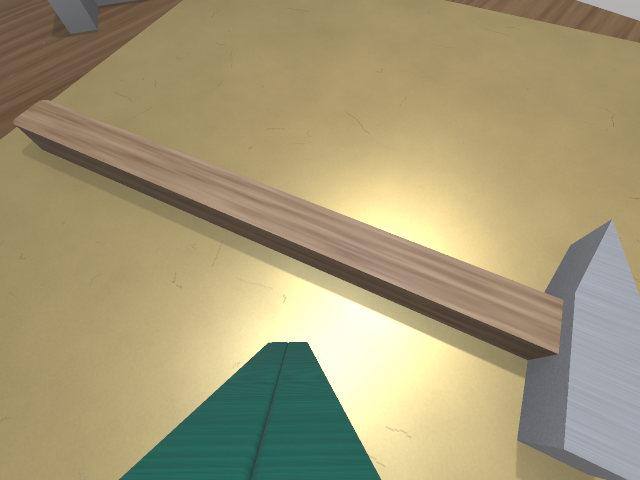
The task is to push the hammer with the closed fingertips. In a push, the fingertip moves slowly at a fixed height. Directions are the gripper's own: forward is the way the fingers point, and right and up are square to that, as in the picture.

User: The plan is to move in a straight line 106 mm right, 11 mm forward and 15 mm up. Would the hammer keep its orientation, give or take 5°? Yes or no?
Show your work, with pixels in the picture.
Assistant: The push goes from [288, 347] to [581, 288].
In the picture, it goes mostly right.
The center of mass is at [515, 322]. Projected to the push's height, it's at [511, 324].
The push's line passes above the center of mass.
Pushing right, above the center of mass, turns it clockwise.
Answer: No
